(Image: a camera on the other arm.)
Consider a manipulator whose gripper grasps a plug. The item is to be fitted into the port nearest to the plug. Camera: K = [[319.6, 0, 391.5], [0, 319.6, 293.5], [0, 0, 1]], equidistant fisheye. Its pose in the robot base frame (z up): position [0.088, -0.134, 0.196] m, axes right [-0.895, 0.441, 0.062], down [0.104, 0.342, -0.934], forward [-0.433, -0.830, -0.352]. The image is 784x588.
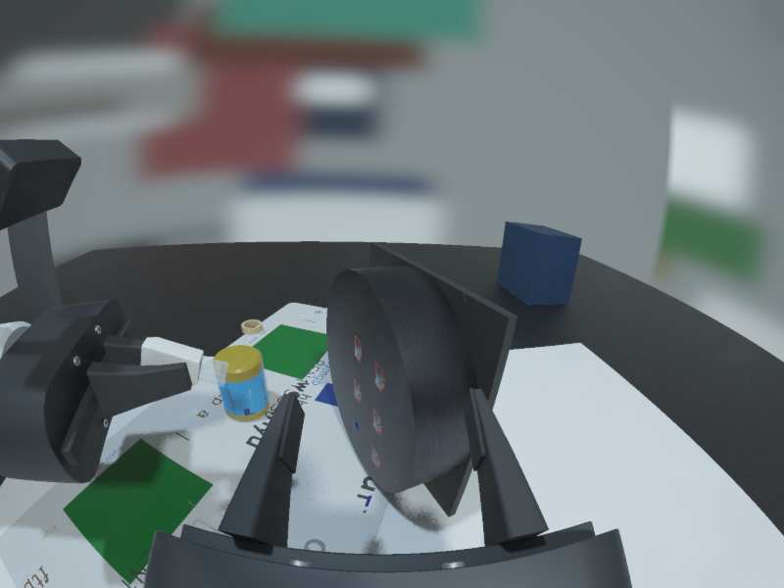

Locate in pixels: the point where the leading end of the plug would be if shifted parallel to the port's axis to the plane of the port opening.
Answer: [357, 354]
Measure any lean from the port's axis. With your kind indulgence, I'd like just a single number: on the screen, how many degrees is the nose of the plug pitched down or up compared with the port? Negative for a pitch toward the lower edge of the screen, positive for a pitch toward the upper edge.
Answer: -21°
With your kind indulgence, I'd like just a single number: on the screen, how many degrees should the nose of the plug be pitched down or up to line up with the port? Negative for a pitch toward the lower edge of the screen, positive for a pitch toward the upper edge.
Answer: +21°
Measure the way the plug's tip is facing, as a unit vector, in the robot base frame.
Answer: [-0.93, 0.11, -0.36]
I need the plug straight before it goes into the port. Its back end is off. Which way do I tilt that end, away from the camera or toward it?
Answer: Away from the camera.
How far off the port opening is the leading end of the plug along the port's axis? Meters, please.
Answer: 0.0758 m
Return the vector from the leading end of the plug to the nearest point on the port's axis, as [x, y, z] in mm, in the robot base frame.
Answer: [0.0, 0.2, 3.7]
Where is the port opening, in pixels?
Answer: [357, 349]
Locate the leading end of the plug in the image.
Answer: [226, 374]
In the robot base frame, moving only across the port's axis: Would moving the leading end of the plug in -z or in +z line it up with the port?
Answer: +z
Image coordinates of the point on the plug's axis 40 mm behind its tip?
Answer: [157, 355]
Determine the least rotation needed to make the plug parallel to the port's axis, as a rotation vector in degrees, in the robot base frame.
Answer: [0, 21, 6]
